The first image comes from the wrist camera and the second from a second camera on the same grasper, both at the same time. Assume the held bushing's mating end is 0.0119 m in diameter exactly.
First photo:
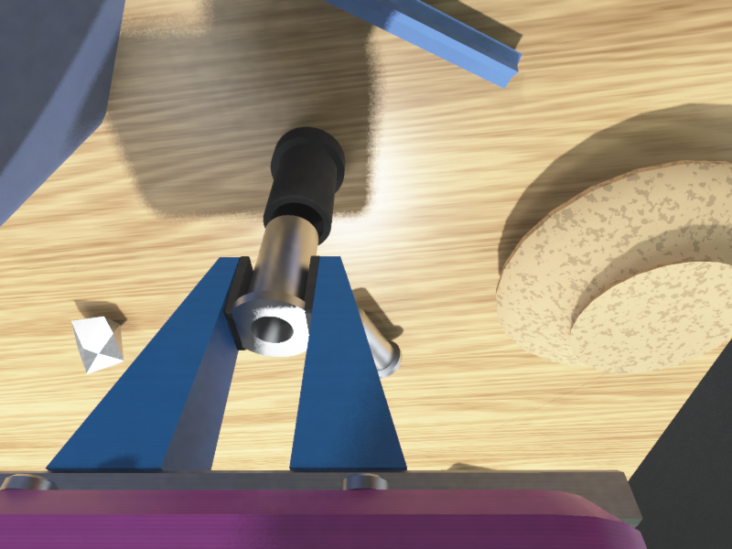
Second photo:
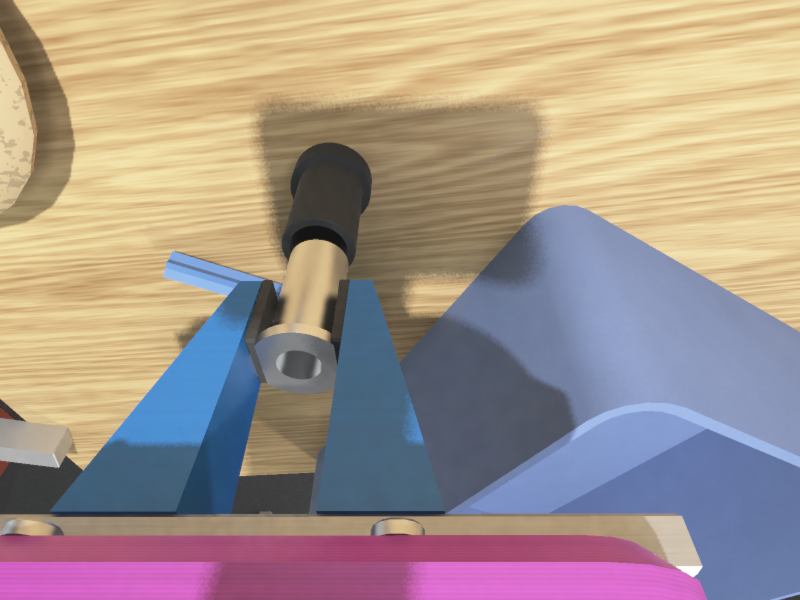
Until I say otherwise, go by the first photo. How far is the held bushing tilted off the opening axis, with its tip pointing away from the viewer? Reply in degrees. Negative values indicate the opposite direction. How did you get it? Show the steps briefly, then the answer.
If it were straight, the held bushing would be seen about 40° from end-on
It's seen about 40° from end-on
Its back end leans 40 - 40 = 0°
Final answer: 0
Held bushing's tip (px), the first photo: (291, 237)
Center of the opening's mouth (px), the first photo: (297, 224)
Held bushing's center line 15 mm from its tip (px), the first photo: (281, 284)
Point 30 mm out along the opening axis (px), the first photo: (277, 326)
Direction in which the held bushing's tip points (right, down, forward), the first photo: [0.01, -0.69, 0.73]
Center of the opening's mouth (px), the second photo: (318, 249)
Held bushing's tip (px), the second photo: (319, 263)
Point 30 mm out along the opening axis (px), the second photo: (295, 360)
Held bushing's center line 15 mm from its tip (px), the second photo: (308, 315)
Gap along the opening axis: 4.5 mm
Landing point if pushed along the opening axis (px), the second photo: (322, 249)
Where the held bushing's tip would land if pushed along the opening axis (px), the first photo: (294, 224)
